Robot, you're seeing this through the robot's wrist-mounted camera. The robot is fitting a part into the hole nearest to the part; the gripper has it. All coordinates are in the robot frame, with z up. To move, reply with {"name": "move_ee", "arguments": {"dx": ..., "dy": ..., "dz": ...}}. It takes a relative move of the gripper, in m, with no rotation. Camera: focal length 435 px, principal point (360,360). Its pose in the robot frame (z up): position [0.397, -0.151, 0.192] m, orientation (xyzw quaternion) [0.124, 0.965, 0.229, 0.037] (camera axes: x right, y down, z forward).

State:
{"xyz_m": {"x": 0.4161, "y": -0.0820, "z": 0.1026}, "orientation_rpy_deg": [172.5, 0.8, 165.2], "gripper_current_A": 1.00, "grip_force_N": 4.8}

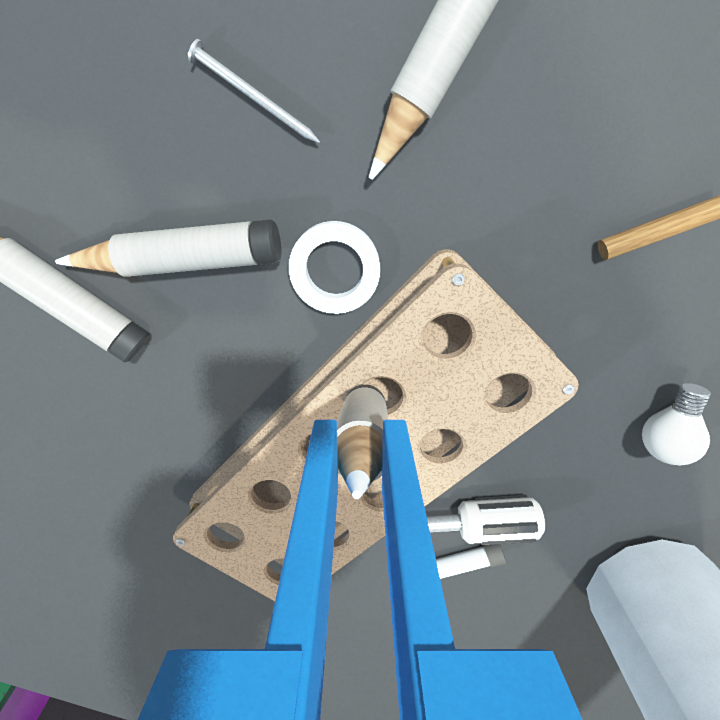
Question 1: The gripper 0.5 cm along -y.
{"name": "move_ee", "arguments": {"dx": 0.0000, "dy": -0.0050, "dz": 0.0000}}
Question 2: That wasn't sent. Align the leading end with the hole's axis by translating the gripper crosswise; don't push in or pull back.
{"name": "move_ee", "arguments": {"dx": -0.0064, "dy": 0.0022, "dz": 0.0000}}
